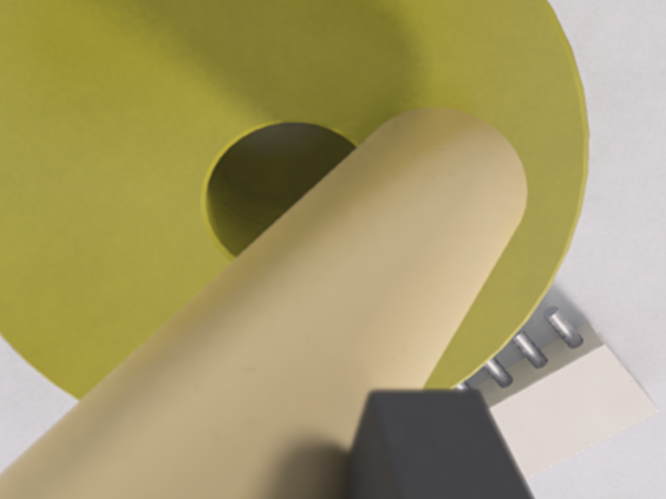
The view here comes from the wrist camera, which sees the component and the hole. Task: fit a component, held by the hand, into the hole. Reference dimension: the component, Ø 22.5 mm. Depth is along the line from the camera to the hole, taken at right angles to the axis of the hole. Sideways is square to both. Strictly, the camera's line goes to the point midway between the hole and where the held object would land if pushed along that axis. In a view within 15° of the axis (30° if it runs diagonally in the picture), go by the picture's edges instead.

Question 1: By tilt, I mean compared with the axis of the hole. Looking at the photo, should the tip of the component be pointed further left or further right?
It should be pointed further left.
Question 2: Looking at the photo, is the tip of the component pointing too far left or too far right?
It's pointing too far right.
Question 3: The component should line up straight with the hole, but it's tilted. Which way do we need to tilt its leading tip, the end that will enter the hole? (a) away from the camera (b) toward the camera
b
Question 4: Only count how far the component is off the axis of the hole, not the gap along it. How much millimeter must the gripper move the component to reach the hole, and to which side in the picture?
20.7 mm to the left
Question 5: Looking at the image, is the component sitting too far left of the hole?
No
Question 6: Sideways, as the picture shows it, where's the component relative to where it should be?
Too far right
